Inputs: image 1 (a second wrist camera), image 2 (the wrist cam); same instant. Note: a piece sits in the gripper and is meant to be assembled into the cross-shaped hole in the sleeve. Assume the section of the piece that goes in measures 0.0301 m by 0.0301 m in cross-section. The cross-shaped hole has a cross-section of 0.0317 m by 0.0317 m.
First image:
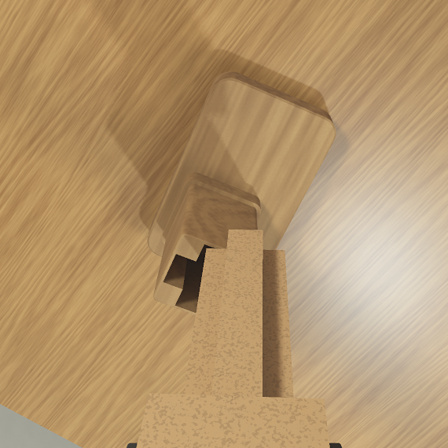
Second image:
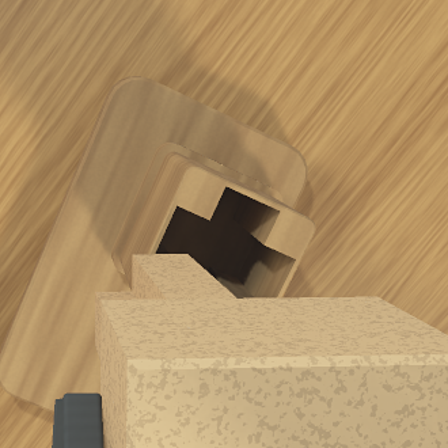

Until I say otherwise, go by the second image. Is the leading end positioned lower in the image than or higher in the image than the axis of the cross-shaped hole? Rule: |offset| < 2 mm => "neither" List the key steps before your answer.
Leading end at (158, 317), cross-shaped hole at (223, 260)
Gap along the axis ≈ 4.9 mm
Pushed straight in, it lands at (156, 312)
Its miss has a component of 51.3 px down in the image
Scale that way ≈ 4.13 px/mm
Offset = 51.3 / 4.13 = 12.4 mm
Final answer: lower
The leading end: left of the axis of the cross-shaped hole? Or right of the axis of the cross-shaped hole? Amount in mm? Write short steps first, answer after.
Leading end at (158, 317), cross-shaped hole at (223, 260)
Gap along the axis ≈ 4.9 mm
Pushed straight in, it lands at (156, 312)
Its miss has a component of 66.2 px left
Scale that way ≈ 4.14 px/mm
Offset = 66.2 / 4.14 = 16.0 mm
Final answer: left, 16.0 mm
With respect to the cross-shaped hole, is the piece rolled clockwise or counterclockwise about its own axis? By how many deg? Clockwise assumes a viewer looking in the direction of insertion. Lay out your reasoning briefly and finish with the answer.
Across its leading end, its midline runs from (100, 317) to (215, 316)
Matched to the cross-shaped hole, that would run from (104, 294) to (210, 339)
So it's rolled about 24° counterclockwise
Final answer: counterclockwise, 24°
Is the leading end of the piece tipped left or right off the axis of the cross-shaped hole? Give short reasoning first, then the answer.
Leading end at (158, 317)
50 mm back along its center line: (192, 368)
If it were straight, that would be at (182, 374)
The difference has a component of 9.2 px right
At about 5.15 px/mm, that's 9.2 / 5.15 = 1.8 mm
Its rear end leans asin(1.8 / 50) = 2° that way, so its leading end points left
Final answer: left
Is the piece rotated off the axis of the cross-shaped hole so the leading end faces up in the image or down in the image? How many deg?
down, 1°
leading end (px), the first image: (245, 261)
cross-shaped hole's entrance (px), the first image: (205, 281)
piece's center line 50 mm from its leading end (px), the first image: (241, 349)
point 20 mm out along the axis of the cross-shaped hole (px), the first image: (203, 311)
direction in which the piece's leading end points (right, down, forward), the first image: [0.04, -0.41, 0.91]
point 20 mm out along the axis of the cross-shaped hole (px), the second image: (237, 276)
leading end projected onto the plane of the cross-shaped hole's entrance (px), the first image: (245, 255)
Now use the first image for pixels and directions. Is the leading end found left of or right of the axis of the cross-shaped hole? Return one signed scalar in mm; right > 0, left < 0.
15.4
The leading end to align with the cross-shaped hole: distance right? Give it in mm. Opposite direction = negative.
-15.4
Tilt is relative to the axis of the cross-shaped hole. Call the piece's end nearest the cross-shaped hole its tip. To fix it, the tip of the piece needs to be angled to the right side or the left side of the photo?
It needs to be angled to the left side.
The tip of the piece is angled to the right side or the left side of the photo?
It is angled to the right side.
